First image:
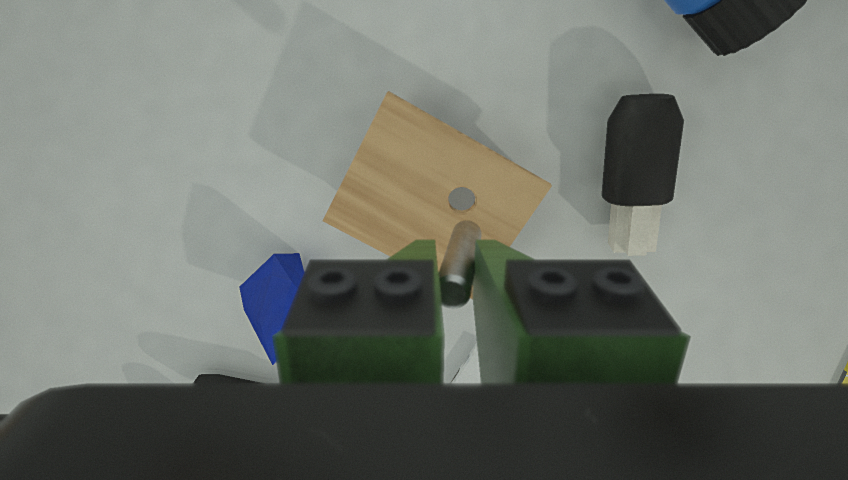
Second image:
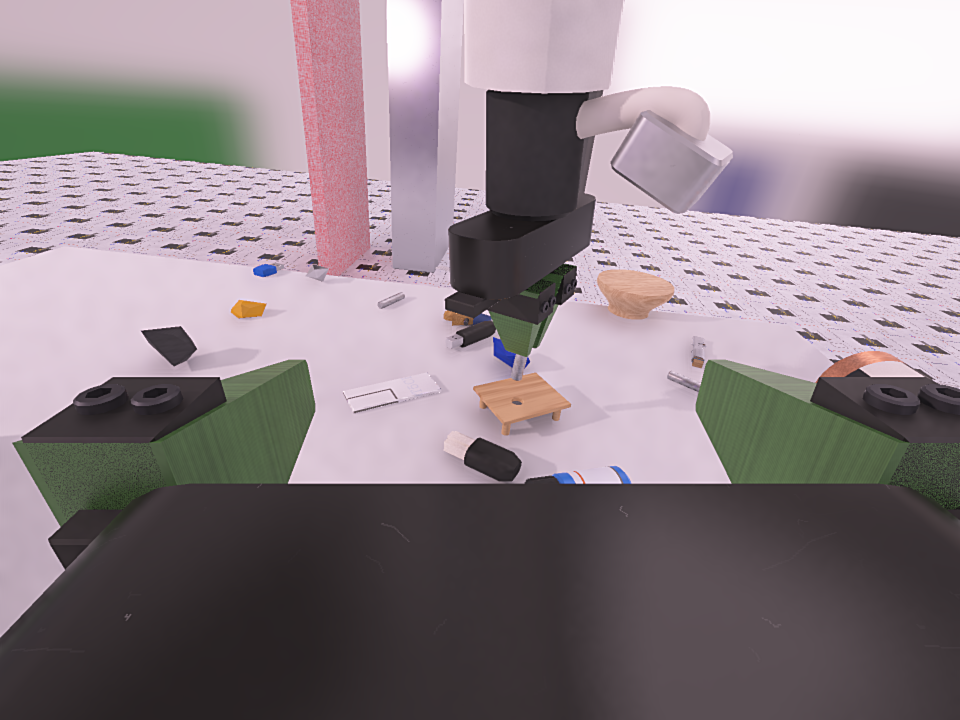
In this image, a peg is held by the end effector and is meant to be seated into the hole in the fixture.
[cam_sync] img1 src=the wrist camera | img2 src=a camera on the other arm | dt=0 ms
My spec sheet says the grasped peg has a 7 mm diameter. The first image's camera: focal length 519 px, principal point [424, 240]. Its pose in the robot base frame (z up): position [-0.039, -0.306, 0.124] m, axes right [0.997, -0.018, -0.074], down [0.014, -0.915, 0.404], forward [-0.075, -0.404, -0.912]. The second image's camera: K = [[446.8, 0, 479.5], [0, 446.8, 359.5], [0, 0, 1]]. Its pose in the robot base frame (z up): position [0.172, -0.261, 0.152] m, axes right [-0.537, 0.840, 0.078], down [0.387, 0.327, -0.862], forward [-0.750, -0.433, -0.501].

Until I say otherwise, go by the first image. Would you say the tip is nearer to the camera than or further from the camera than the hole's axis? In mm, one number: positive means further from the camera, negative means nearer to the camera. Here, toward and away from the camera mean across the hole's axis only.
2.4
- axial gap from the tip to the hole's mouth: 16.4 mm
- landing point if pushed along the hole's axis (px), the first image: [467, 209]
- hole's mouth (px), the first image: [461, 200]
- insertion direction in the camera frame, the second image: [-0.08, 0.86, 0.50]

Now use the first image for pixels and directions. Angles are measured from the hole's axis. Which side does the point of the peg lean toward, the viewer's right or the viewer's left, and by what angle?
The viewer's right, 5°

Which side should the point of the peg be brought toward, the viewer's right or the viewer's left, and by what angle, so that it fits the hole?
The viewer's left, 5°
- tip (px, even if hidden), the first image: [467, 232]
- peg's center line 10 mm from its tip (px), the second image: [519, 364]
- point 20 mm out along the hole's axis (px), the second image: [521, 374]
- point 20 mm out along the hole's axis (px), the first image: [460, 229]
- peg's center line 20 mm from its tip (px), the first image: [458, 265]
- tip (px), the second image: [515, 378]
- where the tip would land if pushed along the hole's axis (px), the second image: [512, 400]
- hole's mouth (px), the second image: [517, 401]

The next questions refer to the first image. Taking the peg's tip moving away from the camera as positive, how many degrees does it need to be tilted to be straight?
-3°
